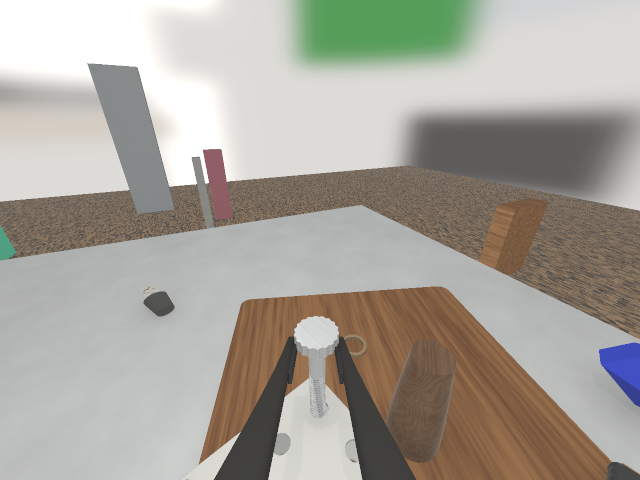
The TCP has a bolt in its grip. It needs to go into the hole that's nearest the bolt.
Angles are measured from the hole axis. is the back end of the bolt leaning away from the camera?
yes
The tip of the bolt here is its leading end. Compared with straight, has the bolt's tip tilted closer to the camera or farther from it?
Closer to the camera.
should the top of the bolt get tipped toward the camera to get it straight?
yes
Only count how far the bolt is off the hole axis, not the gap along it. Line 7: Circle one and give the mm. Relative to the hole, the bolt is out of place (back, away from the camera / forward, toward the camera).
Forward, toward the camera, 3.0 mm
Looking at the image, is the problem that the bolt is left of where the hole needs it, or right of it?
It's left of it.
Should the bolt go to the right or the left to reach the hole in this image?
The right
